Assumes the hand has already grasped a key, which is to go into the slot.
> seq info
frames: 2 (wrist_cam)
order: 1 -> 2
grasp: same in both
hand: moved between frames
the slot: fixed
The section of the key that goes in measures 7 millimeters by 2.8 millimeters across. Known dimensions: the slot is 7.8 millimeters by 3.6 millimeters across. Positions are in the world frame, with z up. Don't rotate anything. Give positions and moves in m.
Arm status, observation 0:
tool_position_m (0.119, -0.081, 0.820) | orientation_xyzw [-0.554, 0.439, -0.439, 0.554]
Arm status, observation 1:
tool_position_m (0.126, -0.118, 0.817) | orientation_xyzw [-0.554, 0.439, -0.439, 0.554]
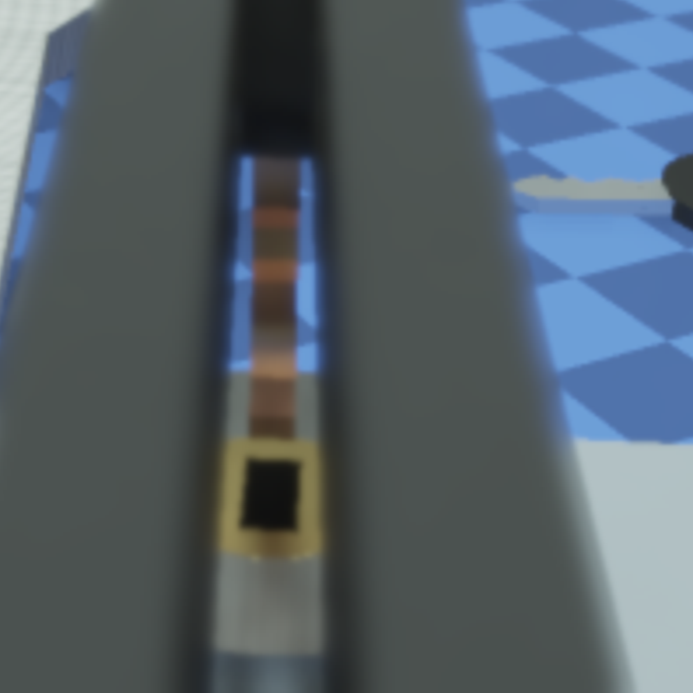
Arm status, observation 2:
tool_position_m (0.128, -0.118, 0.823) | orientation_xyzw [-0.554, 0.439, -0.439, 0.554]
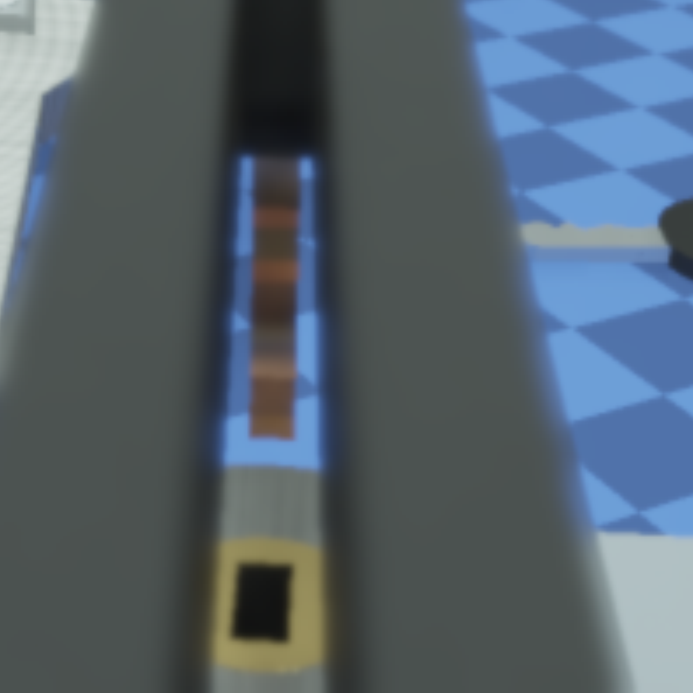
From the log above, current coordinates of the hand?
(0.128, -0.118, 0.823)
